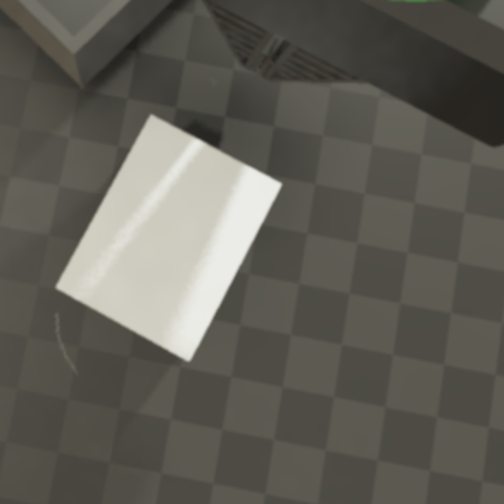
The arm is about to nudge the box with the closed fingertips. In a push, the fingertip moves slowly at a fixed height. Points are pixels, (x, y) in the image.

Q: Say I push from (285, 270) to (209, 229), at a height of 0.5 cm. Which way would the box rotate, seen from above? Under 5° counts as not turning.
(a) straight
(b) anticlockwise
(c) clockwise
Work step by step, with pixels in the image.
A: In the image, it goes mostly left.
The center of mass is at (167, 236).
The push's line passes above the center of mass.
Pushing left, above the center of mass, turns it counterclockwise.
Answer: b
